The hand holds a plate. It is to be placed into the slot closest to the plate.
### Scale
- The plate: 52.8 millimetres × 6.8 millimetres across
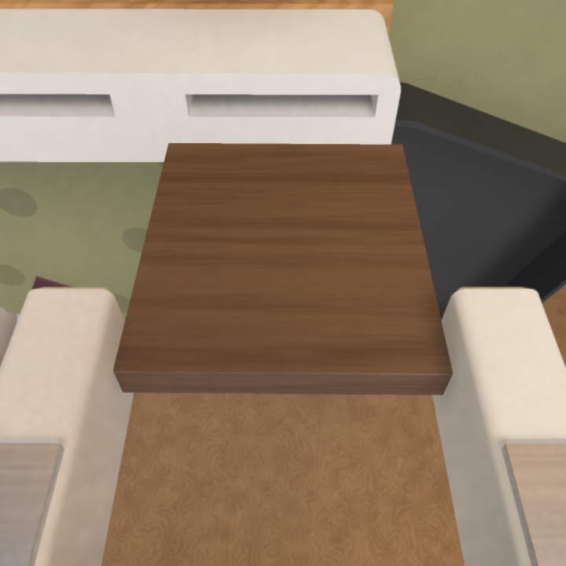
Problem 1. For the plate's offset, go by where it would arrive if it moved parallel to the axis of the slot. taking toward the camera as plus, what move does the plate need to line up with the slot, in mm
-7.8 mm
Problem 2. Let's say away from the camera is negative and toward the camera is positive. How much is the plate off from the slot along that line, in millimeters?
+7.8 mm
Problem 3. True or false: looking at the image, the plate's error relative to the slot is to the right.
True
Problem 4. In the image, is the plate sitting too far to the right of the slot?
Yes
